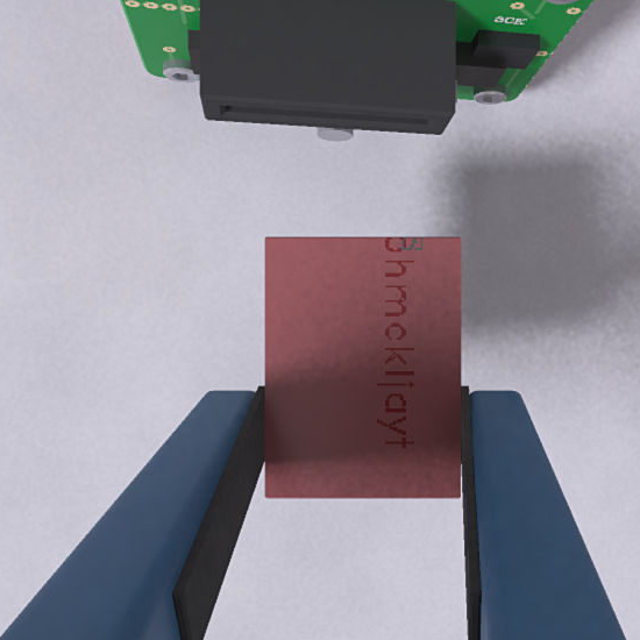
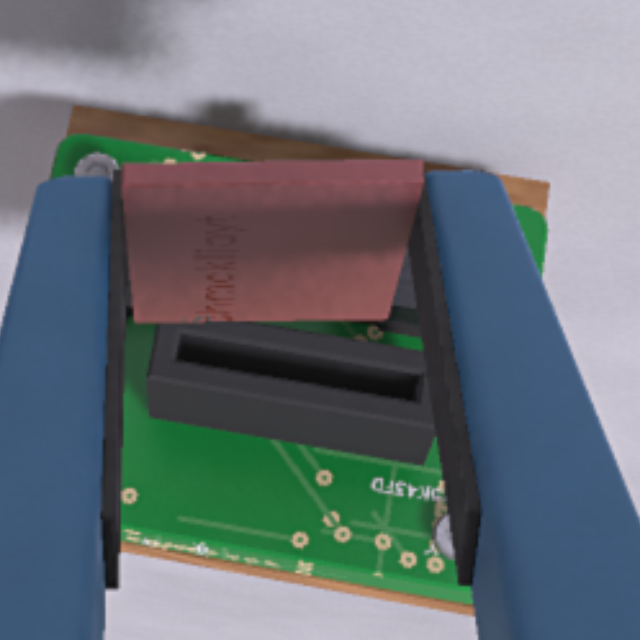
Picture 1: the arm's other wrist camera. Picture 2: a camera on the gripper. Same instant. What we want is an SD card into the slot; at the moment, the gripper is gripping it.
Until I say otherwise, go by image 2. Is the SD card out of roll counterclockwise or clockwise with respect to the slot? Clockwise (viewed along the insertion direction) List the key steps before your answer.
Across its leading end, its midline runs from [134, 313] to [386, 309]
Matched to the slot, that would run from [136, 290] to [385, 332]
So it's rolled about 11° counterclockwise
Answer: Counterclockwise
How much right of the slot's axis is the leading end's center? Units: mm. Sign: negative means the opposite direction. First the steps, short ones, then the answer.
Leading end at [260, 311], slot at [297, 365]
Gap along the axis ≈ 14.5 mm
Pushed straight in, it lands at [256, 360]
Its miss has a component of 41.3 px left
Scale that way ≈ 9.81 px/mm
Offset = 41.3 / 9.81 = 4.2 mm
Answer: -4.2
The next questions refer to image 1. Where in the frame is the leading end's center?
[363, 238]
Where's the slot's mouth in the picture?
[329, 118]
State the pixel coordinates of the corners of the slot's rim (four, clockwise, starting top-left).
[223, 107], [431, 120], [426, 128], [225, 115]
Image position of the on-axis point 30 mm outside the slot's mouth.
[329, 363]
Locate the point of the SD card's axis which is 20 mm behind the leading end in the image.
[363, 400]
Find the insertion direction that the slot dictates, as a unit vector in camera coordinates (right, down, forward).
[0.00, -1.00, -0.01]
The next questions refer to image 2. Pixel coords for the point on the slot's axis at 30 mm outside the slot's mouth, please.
[313, 256]
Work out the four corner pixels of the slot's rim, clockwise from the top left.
[180, 331], [420, 373], [416, 400], [175, 358]
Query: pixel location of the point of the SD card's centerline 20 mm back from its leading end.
[267, 230]
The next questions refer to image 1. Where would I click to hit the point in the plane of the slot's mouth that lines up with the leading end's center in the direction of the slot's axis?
[363, 119]
